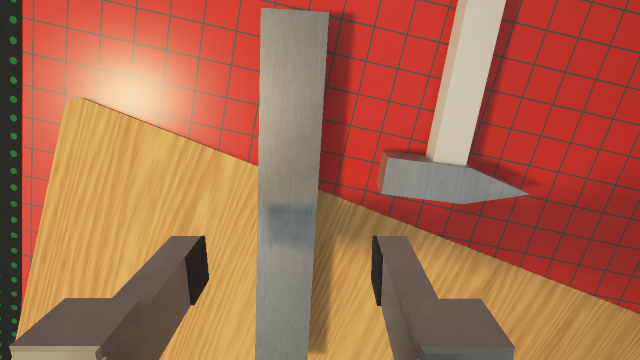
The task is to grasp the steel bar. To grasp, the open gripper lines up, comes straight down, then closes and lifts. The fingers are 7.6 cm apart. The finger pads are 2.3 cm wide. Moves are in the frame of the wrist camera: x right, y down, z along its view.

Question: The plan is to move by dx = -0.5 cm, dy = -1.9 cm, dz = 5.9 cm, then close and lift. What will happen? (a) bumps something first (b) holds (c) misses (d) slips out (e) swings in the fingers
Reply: b
